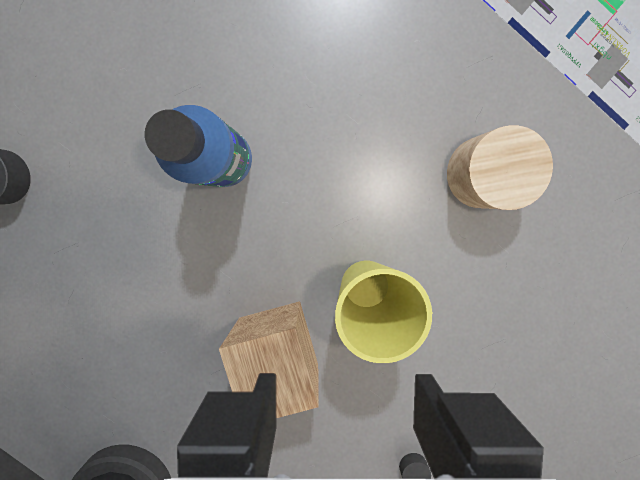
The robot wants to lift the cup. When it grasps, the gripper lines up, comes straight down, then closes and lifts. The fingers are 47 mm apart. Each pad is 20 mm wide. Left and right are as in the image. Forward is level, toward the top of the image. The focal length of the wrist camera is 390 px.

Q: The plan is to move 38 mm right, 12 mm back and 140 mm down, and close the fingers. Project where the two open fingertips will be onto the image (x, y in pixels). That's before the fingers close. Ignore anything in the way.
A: (350, 314) and (417, 314)

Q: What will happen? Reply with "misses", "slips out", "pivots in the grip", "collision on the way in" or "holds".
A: collision on the way in
